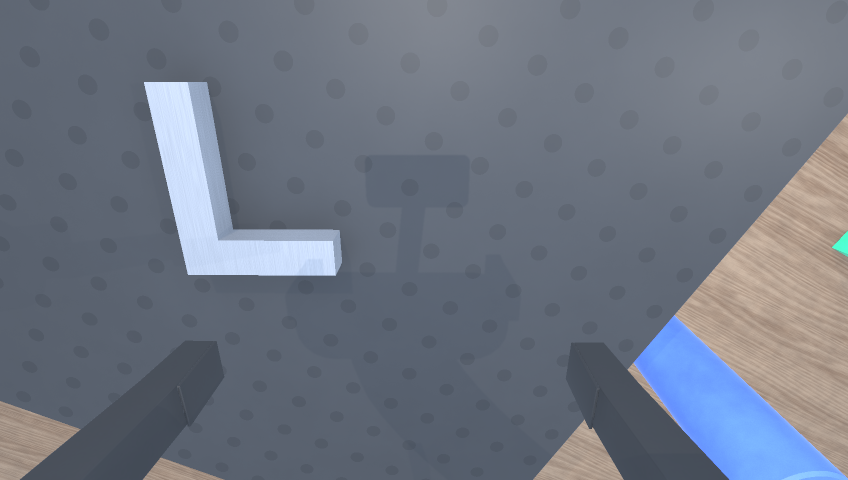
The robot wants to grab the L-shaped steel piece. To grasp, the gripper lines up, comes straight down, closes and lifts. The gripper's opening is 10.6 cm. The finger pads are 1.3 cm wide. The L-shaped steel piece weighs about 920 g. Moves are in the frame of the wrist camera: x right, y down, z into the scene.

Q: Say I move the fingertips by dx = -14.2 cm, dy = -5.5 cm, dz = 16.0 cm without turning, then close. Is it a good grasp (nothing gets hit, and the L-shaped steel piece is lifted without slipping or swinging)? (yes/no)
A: yes

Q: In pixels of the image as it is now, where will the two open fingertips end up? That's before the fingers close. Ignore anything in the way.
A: [131, 213] and [283, 213]
